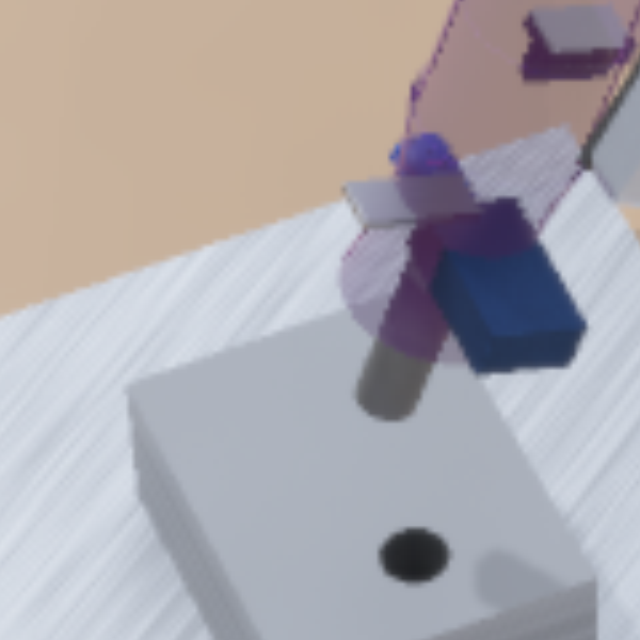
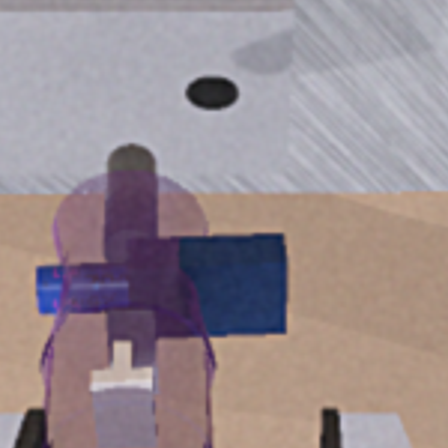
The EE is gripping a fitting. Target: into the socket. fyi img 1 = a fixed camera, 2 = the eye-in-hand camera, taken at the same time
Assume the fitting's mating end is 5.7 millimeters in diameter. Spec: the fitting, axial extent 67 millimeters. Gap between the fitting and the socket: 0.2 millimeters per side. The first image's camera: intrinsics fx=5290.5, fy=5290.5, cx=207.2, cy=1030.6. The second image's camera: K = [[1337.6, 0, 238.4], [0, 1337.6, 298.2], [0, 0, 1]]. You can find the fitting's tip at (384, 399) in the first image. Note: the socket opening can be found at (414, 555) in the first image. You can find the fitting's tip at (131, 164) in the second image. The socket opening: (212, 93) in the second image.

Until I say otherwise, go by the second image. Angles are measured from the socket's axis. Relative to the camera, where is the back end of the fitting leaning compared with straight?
Toward the camera
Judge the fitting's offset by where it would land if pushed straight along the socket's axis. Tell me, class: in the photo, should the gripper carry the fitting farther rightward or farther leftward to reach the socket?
It should carry it farther rightward.
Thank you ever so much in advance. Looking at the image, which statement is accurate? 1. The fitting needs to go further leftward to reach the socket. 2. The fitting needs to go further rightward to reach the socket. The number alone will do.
2
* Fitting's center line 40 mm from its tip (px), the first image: (526, 65)
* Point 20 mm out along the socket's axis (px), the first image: (408, 408)
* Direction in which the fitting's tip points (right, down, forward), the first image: [-0.27, 0.60, 0.75]
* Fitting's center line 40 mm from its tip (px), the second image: (127, 417)
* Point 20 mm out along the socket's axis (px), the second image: (211, 235)
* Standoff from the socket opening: 11 mm
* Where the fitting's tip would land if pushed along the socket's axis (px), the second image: (135, 86)
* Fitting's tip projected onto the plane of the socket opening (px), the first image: (388, 481)
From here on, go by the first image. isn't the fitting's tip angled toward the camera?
yes
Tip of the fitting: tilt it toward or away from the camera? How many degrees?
Away, 4°
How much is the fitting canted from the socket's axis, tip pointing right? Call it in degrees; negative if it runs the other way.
-19
